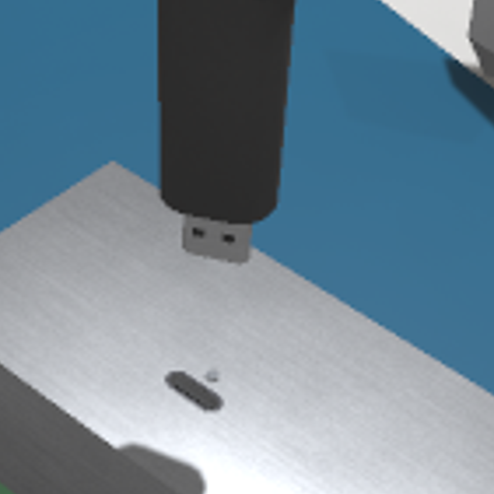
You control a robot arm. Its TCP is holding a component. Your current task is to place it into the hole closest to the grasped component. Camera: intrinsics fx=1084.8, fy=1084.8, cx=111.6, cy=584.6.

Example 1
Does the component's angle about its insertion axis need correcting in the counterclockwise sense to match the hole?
No.

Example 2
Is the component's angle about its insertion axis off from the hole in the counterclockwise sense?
Yes.

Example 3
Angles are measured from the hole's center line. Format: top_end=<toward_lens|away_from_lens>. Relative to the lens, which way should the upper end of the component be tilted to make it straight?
top_end=toward_lens

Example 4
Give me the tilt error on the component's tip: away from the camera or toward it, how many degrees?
Toward the camera, 4°

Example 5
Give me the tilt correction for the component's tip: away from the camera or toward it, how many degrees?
Away from the camera, 4°

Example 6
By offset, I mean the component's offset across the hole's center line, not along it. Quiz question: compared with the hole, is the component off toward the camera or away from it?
Toward it

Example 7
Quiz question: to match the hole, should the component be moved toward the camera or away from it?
Away from it

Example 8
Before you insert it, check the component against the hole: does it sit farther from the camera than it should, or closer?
Closer

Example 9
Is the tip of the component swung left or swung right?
It's swung right.

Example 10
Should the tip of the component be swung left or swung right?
It should be swung left.

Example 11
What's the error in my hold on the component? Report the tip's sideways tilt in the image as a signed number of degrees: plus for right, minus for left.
7°
